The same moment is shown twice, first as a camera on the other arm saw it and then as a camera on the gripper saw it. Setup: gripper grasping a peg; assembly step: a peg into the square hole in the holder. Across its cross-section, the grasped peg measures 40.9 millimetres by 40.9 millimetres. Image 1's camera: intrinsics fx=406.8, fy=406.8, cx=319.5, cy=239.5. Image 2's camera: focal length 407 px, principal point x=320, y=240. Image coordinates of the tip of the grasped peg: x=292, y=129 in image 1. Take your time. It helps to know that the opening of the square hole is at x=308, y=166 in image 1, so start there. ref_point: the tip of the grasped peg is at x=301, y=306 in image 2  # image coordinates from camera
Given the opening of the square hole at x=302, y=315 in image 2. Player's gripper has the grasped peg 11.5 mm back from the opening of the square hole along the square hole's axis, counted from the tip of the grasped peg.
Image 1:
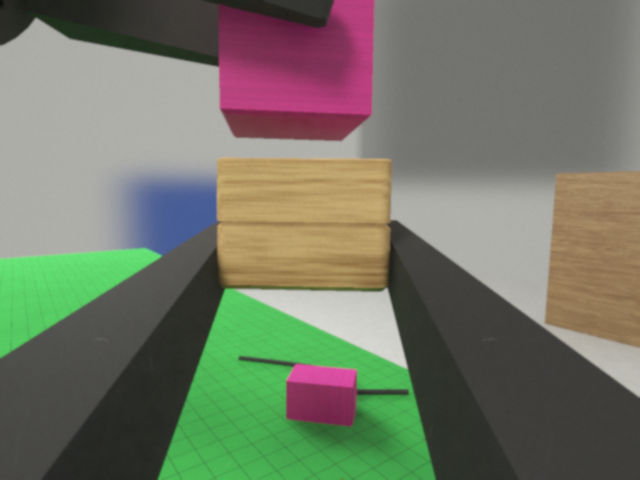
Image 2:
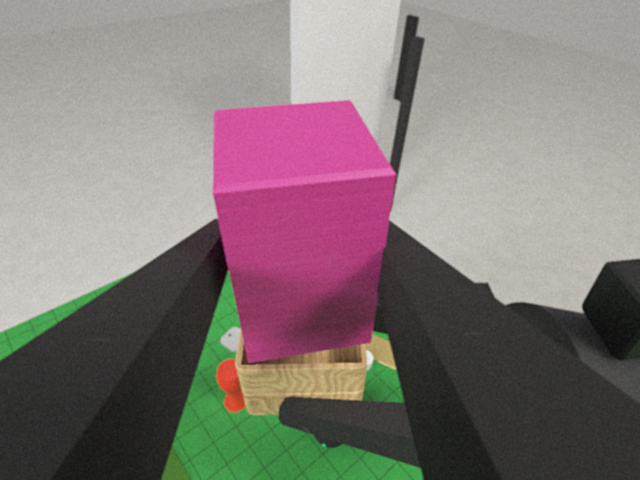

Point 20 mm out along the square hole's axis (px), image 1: x=309, y=102
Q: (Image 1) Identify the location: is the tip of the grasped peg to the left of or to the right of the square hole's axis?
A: Left
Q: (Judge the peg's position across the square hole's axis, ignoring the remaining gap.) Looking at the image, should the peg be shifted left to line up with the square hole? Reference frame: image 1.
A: No
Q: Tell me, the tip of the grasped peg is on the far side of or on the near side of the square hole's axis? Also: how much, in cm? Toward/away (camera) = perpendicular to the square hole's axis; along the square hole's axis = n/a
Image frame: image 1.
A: 0.0 cm
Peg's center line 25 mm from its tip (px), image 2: x=299, y=258
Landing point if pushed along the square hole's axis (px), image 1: x=292, y=166
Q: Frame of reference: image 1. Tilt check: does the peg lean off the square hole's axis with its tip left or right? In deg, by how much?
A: 0°
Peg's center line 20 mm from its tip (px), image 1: x=293, y=65
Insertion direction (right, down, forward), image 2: [0.00, 0.75, 0.66]
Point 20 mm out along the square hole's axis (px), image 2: x=300, y=280
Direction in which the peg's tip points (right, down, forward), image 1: [-0.01, 1.00, 0.08]
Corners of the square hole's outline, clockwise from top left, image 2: x=252, y=276, x=352, y=274, x=362, y=362, x=240, y=365
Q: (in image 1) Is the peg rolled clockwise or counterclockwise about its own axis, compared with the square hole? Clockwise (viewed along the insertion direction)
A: Counterclockwise
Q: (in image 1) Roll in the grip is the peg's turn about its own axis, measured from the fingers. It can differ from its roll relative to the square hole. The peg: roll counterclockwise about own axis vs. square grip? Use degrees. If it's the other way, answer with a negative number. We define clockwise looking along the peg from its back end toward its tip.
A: 9
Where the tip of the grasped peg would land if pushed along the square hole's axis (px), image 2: x=302, y=326
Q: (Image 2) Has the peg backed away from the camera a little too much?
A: No
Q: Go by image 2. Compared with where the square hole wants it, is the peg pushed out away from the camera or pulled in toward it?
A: Pulled in
